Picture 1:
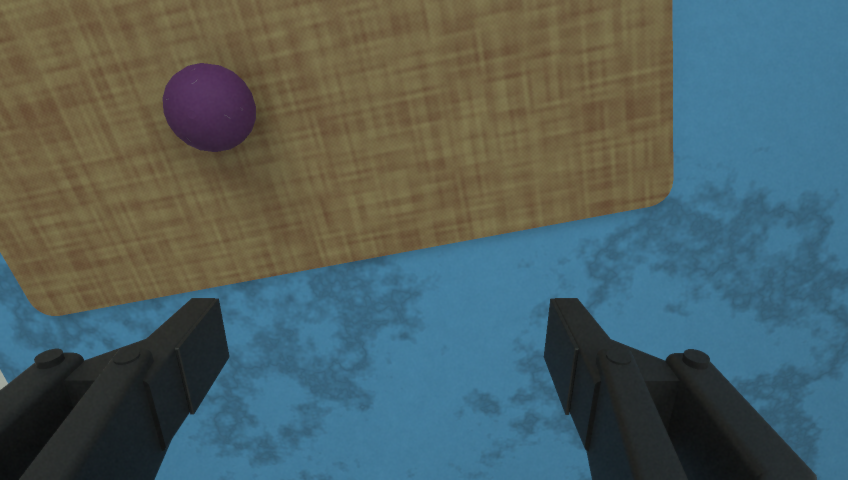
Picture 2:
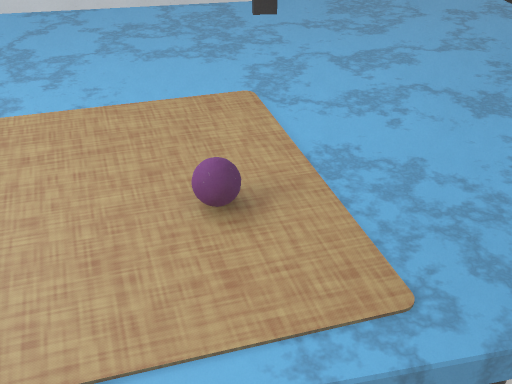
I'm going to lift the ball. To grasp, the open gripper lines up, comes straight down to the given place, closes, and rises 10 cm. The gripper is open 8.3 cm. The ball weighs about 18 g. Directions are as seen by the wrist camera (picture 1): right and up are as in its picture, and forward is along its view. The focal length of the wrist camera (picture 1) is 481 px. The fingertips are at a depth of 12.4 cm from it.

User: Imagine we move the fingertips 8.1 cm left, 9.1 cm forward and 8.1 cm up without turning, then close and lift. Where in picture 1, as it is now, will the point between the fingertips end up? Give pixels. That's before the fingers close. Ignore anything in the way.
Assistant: [220, 110]

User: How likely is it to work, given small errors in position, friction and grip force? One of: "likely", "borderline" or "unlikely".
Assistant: likely
